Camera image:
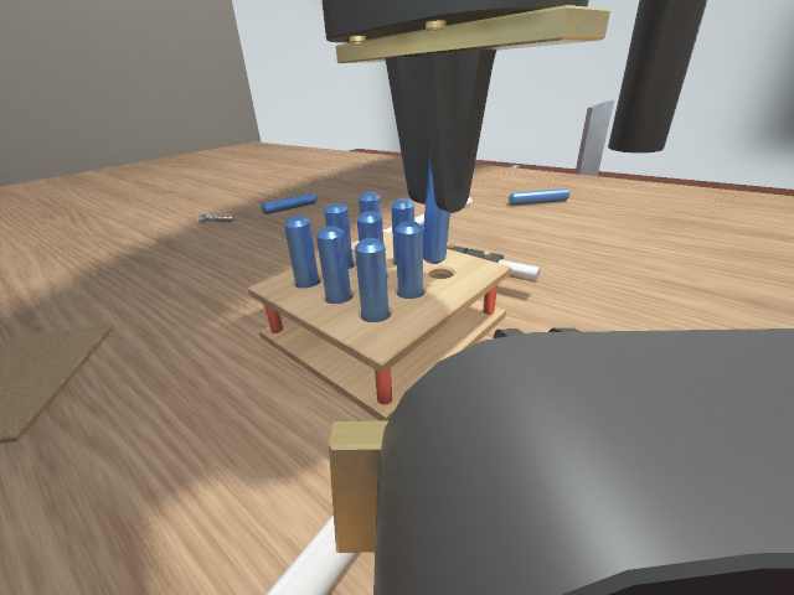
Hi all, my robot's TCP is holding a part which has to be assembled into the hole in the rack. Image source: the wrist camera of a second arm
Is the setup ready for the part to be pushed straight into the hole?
Not yet. Swing the part's top 4° left and 6° toward the camera, pivoting on its lower end. Move the part 2.9 mm right and 3.1 mm away from the camera. Then push it straight in.
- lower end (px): [433, 261]
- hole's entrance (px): [440, 271]
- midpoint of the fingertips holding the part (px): [437, 206]
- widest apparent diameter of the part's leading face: 16 px
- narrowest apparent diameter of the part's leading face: 5 px
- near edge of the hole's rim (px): [440, 277]
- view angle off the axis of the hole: 63°
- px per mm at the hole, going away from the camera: 1.1
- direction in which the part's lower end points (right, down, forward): [-0.03, 0.91, 0.42]
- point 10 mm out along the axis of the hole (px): [441, 249]
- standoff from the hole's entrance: 6.3 mm
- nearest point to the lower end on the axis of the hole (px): [440, 257]
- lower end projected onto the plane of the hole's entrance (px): [433, 275]
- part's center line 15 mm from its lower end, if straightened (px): [433, 224]
